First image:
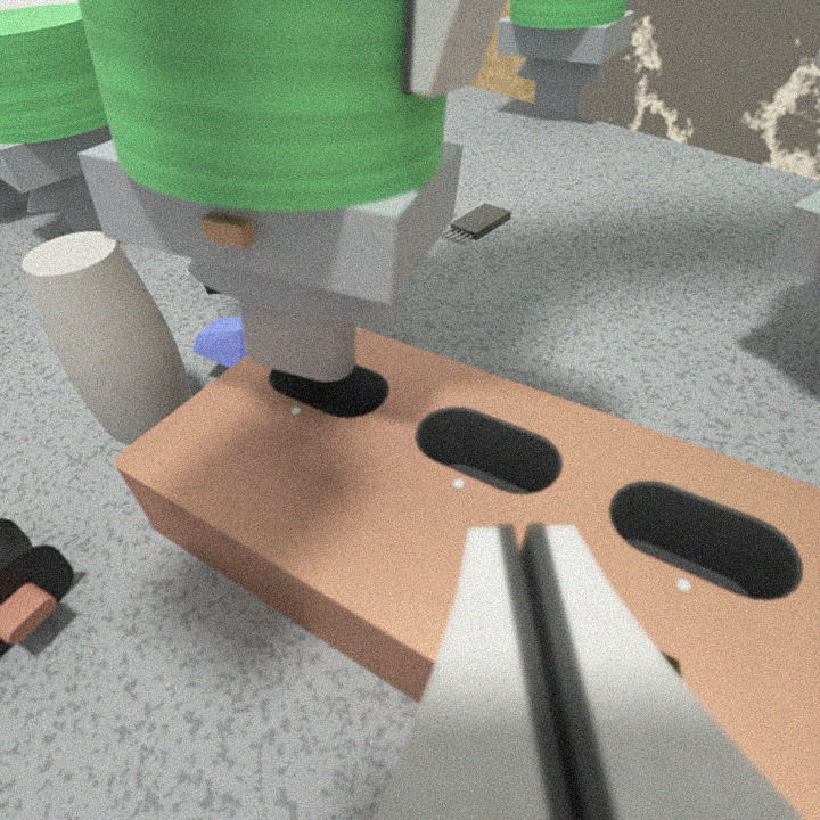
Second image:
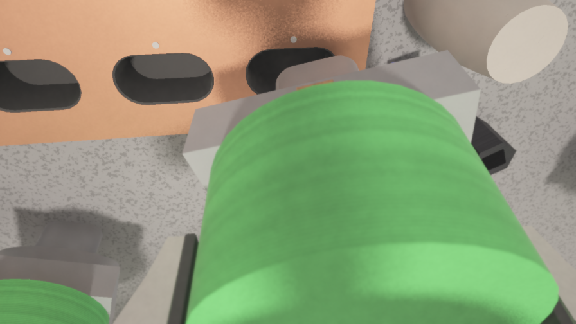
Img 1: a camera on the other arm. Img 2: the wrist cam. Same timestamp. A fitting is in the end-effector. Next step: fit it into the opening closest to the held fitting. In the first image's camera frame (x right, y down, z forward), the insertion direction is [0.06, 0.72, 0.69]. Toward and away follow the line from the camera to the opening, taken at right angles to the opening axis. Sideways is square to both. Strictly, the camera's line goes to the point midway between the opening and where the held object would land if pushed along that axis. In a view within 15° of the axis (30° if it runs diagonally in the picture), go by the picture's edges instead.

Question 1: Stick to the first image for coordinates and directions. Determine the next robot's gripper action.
Tilt the fitting's back end 8° left, pivoting on its tip. Roll it 14° clockwise, as seen from its back end. Move the fitting 5.1 mm right and 5.1 mm towards the camera. Then guide it straight in.
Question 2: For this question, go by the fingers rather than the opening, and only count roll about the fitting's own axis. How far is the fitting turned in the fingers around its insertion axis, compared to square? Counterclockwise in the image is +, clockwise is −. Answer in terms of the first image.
14°
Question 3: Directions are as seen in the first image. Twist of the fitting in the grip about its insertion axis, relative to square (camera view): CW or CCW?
CCW
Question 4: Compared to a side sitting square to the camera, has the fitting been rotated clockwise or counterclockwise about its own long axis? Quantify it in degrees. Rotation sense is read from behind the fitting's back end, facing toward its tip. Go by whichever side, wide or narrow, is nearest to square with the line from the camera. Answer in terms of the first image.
clockwise, 29°
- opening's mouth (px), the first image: (327, 382)
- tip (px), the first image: (300, 358)
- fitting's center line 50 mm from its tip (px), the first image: (285, 137)
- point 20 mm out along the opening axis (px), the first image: (313, 312)
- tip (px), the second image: (316, 77)
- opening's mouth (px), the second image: (293, 73)
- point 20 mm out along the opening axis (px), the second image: (301, 102)
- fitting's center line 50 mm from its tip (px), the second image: (337, 195)
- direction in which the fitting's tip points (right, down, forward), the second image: [-0.04, -0.71, 0.70]
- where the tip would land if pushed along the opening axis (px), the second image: (313, 71)
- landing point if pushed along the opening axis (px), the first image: (304, 373)
